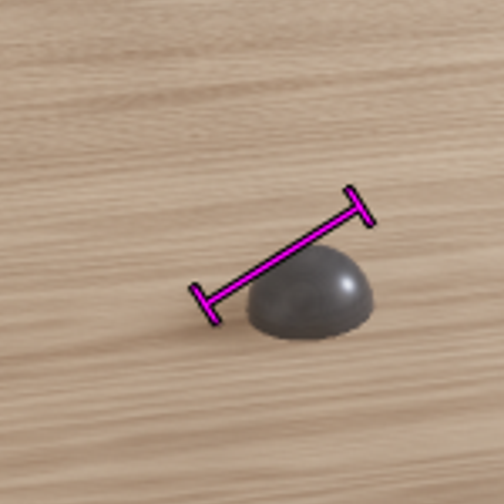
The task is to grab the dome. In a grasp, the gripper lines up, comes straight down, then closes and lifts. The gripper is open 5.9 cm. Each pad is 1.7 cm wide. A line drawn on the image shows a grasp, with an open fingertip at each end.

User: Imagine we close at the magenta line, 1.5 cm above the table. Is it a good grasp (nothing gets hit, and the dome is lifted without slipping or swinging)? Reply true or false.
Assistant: false
